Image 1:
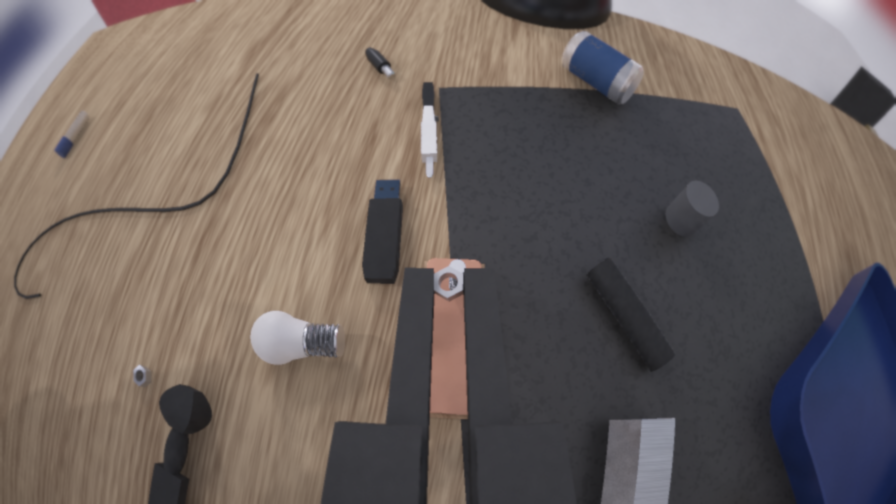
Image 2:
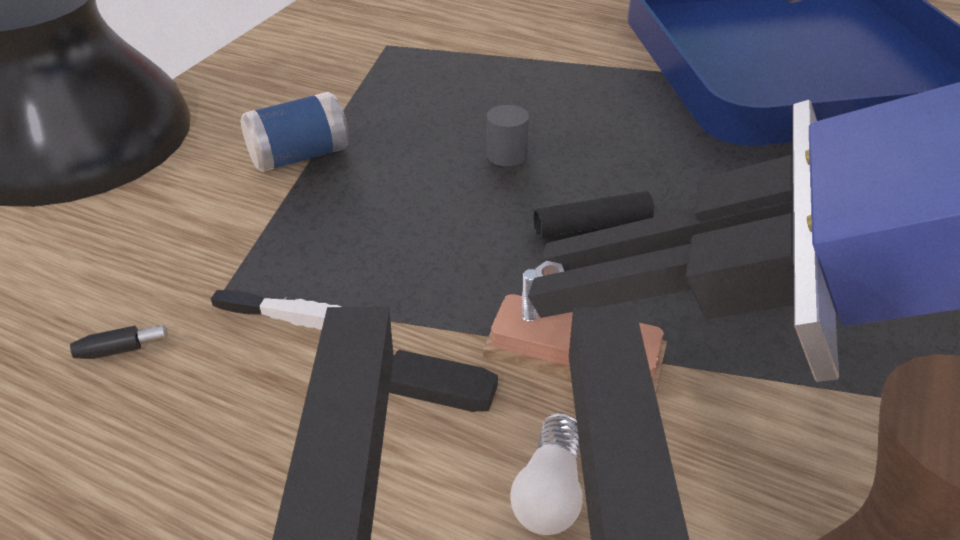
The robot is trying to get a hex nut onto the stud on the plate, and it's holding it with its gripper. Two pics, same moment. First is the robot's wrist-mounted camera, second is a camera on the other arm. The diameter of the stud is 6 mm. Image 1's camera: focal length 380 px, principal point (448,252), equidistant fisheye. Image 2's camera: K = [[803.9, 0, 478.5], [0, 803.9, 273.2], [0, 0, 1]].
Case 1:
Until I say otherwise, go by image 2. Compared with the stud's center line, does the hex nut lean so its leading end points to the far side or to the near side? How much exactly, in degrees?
Far side, 6°
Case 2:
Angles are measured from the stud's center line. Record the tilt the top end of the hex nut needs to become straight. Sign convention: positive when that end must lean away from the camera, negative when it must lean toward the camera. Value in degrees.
6°
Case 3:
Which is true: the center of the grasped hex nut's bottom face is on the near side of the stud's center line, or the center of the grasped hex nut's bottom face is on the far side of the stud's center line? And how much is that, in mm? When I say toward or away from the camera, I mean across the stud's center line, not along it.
Near side, 4.0 mm
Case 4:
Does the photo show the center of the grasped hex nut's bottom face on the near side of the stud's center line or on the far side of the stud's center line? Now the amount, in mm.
Near side, 4.0 mm
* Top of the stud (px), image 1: (457,266)
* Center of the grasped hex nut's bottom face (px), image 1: (449,286)
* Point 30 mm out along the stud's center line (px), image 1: (460,227)
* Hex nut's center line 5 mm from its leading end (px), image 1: (448,281)
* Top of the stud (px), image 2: (531,274)
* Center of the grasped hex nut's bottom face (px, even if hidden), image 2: (550,281)
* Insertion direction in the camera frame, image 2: [0.01, 0.74, 0.67]
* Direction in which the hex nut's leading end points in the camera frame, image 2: [0.03, 0.66, 0.75]
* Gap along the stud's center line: 0.7 mm
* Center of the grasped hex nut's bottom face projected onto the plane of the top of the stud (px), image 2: (549,282)
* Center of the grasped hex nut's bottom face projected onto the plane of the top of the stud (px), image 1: (449,287)
